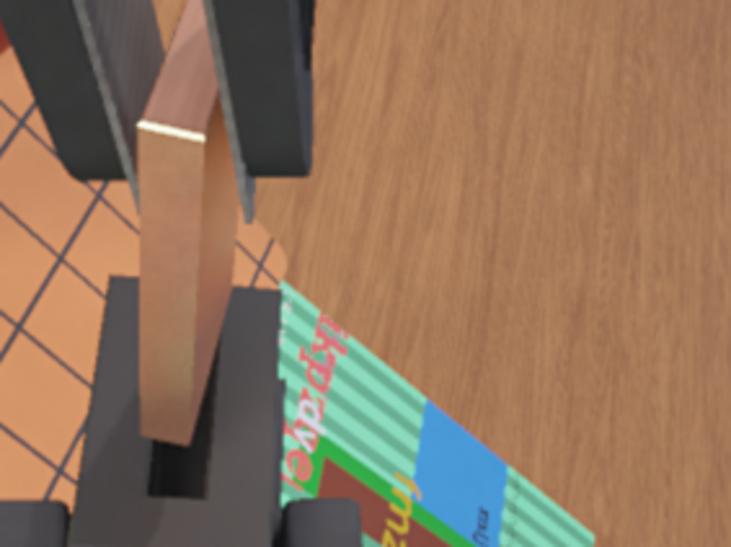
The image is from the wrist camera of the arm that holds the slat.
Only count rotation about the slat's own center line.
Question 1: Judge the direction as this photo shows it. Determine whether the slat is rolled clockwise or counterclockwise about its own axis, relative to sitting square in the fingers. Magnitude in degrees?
clockwise, 7°
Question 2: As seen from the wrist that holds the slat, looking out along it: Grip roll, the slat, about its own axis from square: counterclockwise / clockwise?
clockwise
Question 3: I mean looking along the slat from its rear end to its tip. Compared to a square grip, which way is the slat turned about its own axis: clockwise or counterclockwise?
clockwise
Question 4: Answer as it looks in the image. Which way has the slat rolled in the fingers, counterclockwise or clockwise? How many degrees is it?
clockwise, 7°
